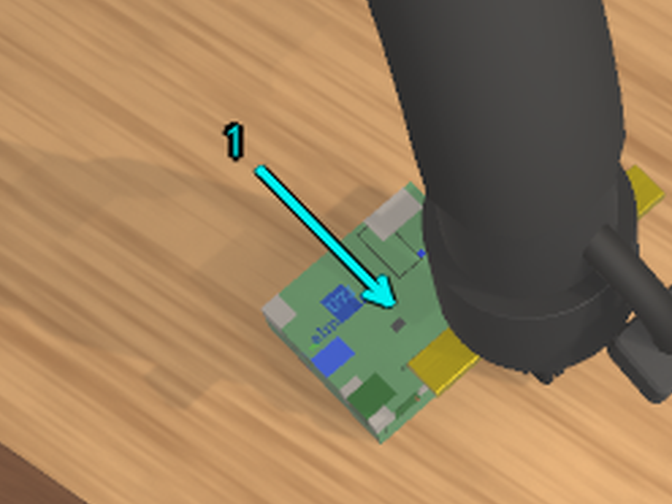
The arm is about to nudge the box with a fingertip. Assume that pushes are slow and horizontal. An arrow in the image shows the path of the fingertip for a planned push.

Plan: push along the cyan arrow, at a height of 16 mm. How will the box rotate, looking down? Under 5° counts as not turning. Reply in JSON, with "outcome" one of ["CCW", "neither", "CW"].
{"outcome": "neither"}
